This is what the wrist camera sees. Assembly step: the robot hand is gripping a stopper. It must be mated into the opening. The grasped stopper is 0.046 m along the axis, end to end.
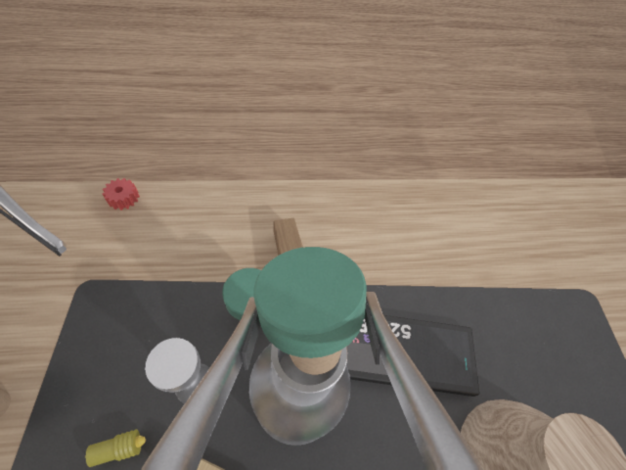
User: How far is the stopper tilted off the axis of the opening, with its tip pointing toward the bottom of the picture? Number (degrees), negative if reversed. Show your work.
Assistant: Tip at (315, 350)
30 mm back along its center line: (312, 310)
If it were straight, that would be at (322, 329)
The difference has a component of 19.9 px toward the top of the picture
At about 2.52 px/mm, that's 19.9 / 2.52 = 7.9 mm
Its tail end leans asin(7.9 / 30) = 15° that way, so its tip points toward the bottom of the picture
Answer: 15

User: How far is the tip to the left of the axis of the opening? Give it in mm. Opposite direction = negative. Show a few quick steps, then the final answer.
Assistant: Tip at (315, 350), opening at (309, 351)
Gap along the axis ≈ 9.6 mm
Pushed straight in, it lands at (313, 356)
Its miss has a component of 4.5 px to the right
Scale that way ≈ 2.11 px/mm
Offset = 4.5 / 2.11 = 2.1 mm
Answer: -2.1

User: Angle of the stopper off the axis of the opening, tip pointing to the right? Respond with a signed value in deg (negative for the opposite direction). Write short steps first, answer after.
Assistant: Tip at (315, 350)
30 mm back along its center line: (312, 310)
If it were straight, that would be at (322, 329)
The difference has a component of 10.2 px to the left
At about 2.6 px/mm, that's 10.2 / 2.6 = 3.9 mm
Its tail end leans asin(3.9 / 30) = 7° that way, so its tip points to the right
Answer: 7

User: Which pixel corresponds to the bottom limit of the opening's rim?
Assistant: (309, 385)

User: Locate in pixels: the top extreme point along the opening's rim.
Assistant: (309, 321)

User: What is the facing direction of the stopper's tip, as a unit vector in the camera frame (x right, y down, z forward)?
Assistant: [0.05, 0.73, 0.69]
